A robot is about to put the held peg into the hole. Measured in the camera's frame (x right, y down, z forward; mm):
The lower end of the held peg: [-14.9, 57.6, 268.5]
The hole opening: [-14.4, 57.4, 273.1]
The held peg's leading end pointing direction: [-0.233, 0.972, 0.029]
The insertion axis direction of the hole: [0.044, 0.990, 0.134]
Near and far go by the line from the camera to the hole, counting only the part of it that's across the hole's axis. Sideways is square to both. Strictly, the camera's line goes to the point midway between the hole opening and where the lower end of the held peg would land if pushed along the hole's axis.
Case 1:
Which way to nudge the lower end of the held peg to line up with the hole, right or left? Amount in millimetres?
Right, 0.8 mm

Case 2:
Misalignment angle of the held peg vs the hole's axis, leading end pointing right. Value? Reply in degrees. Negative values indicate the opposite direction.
-16

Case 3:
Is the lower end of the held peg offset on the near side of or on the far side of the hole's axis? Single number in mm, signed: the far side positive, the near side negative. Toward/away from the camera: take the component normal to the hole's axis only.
-4.5

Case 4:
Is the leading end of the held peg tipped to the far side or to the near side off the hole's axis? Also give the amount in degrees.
Near side, 5 degrees
